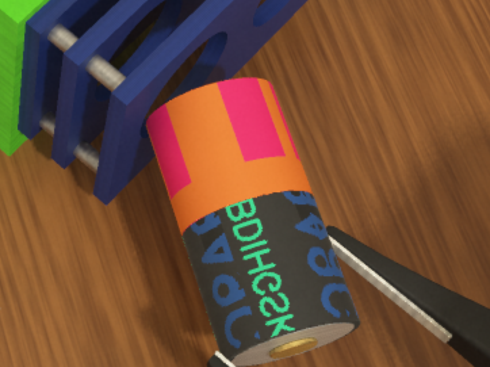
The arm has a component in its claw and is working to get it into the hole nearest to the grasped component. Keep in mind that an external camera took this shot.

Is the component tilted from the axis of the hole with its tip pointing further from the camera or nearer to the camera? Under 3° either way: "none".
further

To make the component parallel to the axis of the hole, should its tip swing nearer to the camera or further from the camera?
nearer

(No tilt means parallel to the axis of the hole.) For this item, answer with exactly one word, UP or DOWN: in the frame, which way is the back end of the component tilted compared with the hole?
DOWN

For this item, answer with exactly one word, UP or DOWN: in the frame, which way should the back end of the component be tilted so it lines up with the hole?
UP

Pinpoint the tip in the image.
[208, 105]

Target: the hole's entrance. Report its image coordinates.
[184, 85]

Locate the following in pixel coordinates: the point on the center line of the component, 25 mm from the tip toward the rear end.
[241, 199]

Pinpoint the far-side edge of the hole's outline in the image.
[195, 94]

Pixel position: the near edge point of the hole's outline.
[172, 75]

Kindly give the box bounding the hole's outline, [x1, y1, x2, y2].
[140, 31, 227, 138]

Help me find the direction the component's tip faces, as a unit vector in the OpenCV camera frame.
[-0.24, -0.85, 0.46]

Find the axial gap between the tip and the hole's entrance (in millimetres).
9

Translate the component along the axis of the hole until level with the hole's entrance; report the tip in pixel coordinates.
[181, 84]
